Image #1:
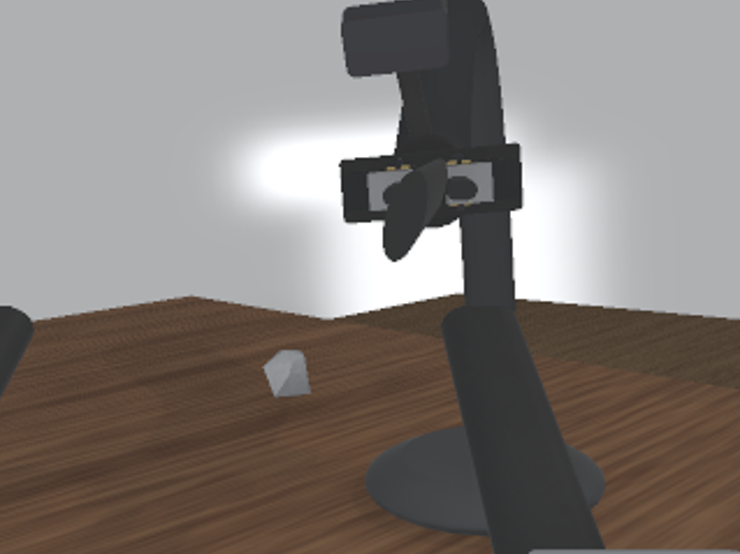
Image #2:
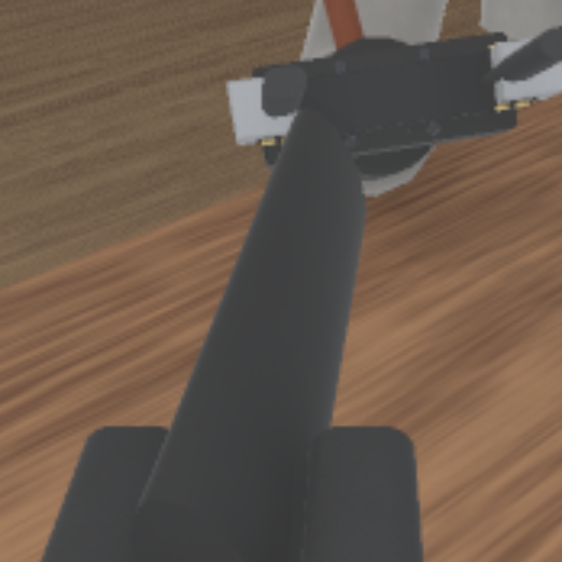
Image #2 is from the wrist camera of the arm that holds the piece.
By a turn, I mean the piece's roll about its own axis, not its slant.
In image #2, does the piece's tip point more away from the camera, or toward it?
Away
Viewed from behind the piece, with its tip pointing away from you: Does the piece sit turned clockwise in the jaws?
No
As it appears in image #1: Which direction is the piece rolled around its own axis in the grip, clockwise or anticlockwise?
Clockwise
